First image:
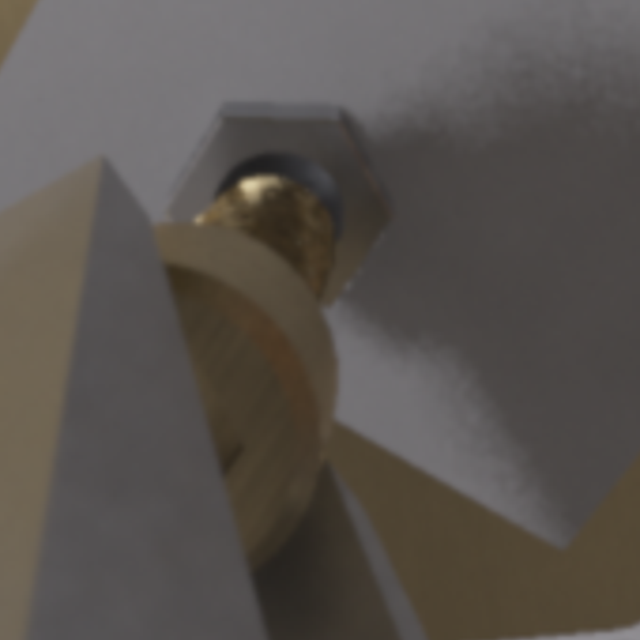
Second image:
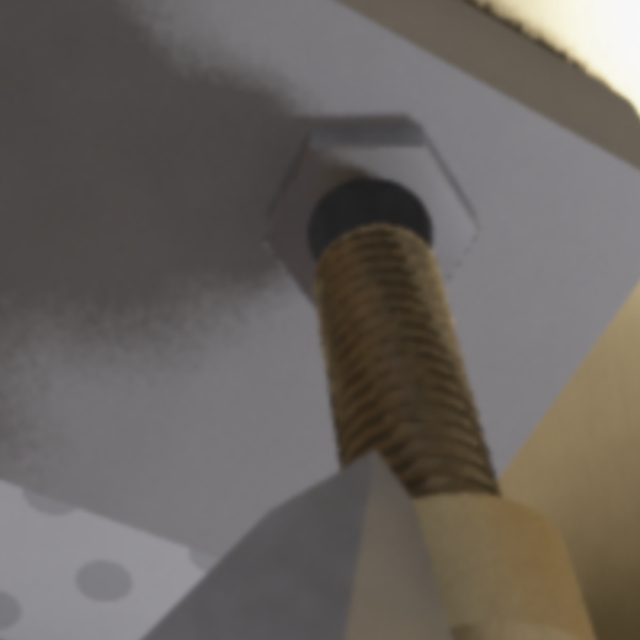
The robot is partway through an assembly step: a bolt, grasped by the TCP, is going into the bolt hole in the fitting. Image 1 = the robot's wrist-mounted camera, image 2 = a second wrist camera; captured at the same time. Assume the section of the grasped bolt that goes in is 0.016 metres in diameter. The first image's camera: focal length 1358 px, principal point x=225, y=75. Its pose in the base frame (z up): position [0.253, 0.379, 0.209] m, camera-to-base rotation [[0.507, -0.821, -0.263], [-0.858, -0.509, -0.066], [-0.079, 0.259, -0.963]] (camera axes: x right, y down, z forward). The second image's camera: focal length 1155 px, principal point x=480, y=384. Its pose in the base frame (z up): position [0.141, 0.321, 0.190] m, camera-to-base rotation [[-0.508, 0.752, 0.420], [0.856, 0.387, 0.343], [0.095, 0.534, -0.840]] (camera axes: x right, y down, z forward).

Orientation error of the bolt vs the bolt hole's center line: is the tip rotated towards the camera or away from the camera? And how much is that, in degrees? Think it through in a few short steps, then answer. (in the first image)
Tip at x=270, y=241
30 mm back along its center line: x=226, y=309
If it were straight, that would be at x=255, y=360
The difference has a component of 44.1 px towards the camera
At about 9.6 px/mm, that's 44.1 / 9.6 = 4.6 mm
Its back end leans asin(4.6 / 30) = 9° that way, so its tip points away from the camera
Final answer: away, 9°
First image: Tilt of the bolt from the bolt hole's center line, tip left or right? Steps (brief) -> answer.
Tip at x=270, y=241
30 mm back along its center line: x=226, y=309
If it were straight, that would be at x=255, y=360
The difference has a component of 34.8 px left
At about 10.51 px/mm, that's 34.8 / 10.51 = 3.3 mm
Its back end leans asin(3.3 / 30) = 6° that way, so its tip points right
Final answer: right
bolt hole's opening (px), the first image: x=278, y=215
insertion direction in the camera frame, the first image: [0.08, -0.26, 0.96]
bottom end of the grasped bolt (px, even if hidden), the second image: x=375, y=275
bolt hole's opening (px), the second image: x=371, y=236
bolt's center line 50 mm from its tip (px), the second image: x=440, y=592
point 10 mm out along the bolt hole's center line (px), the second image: x=372, y=270
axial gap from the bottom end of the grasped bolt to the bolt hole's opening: 10.3 mm
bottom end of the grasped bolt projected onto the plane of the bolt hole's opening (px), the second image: x=374, y=240
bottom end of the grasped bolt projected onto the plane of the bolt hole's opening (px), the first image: x=274, y=210
